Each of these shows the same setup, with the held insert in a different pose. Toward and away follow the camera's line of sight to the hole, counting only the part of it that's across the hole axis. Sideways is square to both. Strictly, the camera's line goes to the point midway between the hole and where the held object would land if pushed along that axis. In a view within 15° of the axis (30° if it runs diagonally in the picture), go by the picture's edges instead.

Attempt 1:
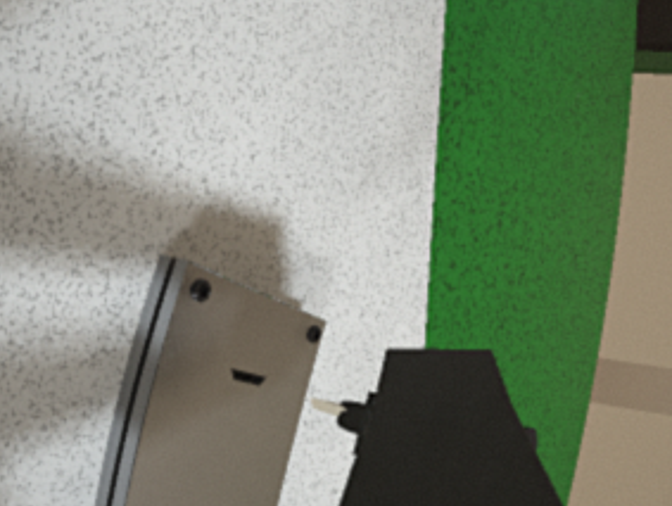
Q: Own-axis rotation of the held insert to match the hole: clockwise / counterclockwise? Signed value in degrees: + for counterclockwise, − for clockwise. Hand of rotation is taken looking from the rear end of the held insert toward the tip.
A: 0
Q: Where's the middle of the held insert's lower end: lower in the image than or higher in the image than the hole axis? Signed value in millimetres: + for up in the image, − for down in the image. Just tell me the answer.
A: 0.0

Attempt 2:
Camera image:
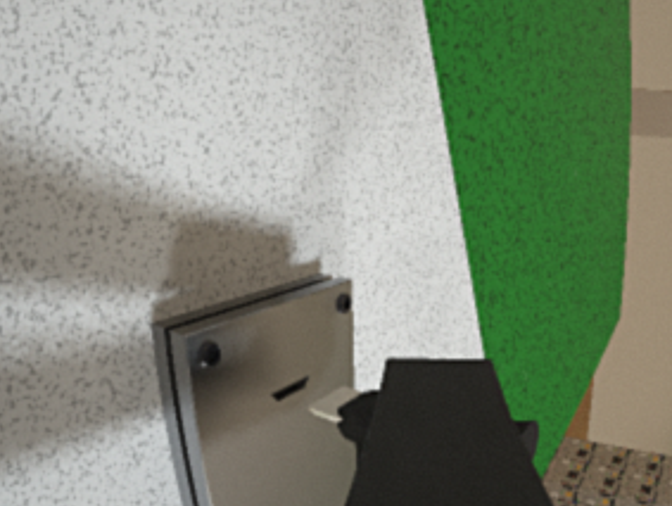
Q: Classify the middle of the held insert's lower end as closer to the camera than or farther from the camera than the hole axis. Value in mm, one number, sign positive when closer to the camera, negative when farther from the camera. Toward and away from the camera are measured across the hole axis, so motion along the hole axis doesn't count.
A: 0.0
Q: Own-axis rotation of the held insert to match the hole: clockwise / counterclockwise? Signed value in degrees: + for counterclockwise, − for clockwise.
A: 0
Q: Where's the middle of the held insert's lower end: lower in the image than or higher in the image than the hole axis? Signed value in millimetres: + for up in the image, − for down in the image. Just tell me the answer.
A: 0.0

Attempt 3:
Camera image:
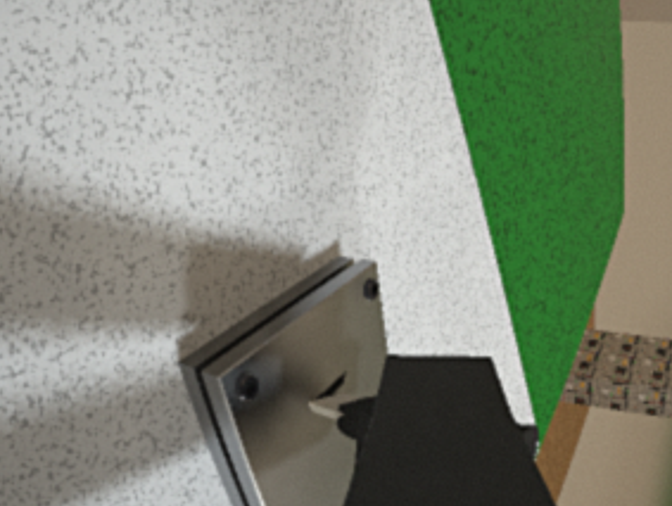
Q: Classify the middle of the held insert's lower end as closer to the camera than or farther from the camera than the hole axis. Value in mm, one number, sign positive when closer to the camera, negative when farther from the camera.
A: 1.4
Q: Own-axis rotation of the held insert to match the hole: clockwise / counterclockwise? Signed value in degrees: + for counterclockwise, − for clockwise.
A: 25
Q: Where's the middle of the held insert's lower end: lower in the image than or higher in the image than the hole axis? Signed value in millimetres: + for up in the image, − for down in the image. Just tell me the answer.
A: -3.2

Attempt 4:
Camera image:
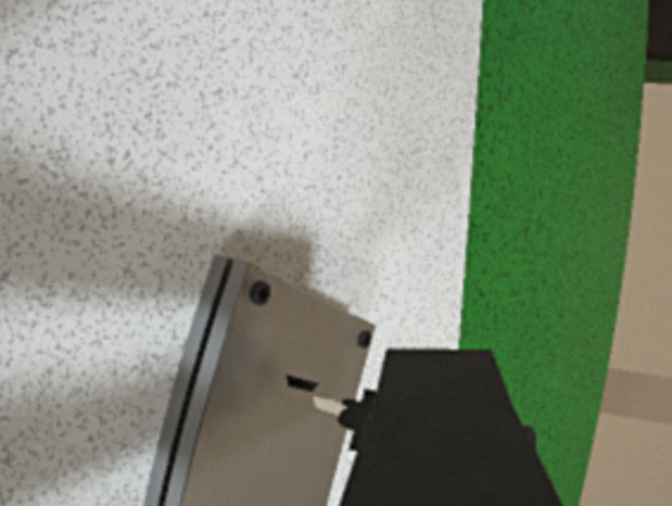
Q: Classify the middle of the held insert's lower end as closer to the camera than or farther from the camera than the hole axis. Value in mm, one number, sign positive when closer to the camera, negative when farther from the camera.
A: 2.0
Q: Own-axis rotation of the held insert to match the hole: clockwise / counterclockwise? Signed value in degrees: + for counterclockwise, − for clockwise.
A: 0
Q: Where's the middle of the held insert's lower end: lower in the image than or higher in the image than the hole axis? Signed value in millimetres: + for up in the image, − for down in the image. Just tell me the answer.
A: -2.7

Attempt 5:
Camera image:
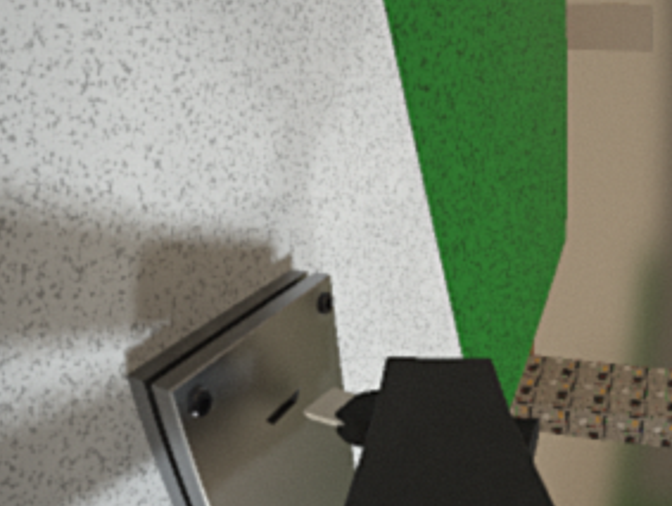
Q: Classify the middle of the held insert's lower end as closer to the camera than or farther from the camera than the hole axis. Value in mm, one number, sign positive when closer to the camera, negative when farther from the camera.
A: -3.9
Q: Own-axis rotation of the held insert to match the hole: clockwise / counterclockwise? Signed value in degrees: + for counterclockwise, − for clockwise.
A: 9
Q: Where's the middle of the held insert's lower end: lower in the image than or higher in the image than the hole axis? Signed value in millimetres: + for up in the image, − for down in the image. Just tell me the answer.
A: 3.0

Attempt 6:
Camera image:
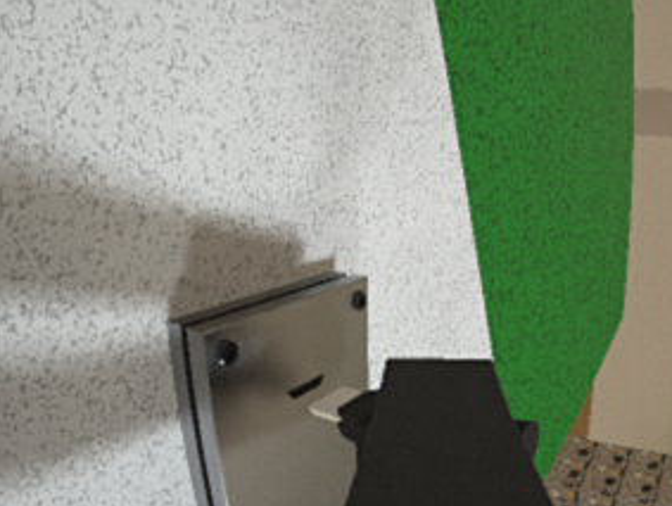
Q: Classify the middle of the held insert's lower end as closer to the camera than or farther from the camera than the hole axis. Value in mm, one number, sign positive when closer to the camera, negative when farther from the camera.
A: 1.0
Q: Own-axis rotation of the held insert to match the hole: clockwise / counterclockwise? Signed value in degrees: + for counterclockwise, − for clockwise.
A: 0
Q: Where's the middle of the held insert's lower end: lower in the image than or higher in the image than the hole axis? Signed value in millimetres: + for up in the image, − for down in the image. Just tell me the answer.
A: -1.8

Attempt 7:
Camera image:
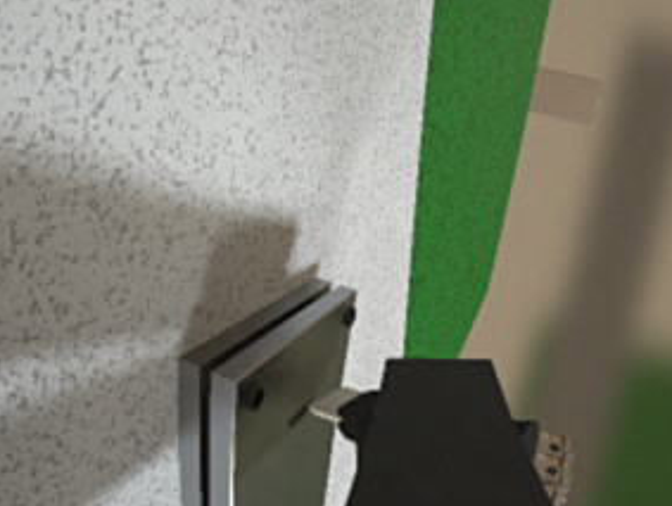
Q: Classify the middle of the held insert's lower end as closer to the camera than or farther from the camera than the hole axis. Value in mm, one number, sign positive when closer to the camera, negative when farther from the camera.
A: -4.9
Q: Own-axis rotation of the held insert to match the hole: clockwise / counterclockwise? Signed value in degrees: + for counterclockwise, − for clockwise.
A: 0
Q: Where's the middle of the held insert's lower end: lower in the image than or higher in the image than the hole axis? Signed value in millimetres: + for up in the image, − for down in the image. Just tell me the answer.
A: 4.6

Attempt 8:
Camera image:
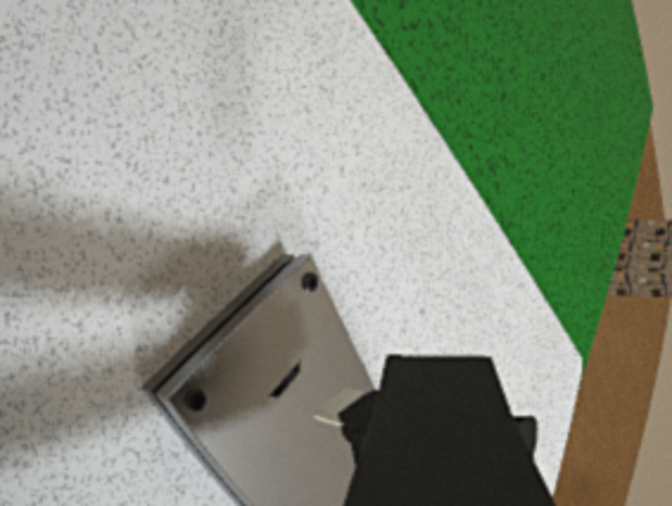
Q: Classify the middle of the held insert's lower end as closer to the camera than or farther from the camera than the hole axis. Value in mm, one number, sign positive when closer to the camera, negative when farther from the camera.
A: 3.7
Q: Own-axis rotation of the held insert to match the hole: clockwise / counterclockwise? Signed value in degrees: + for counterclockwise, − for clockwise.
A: 18
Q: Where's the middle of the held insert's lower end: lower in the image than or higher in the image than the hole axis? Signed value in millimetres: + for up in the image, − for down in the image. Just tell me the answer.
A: -3.2
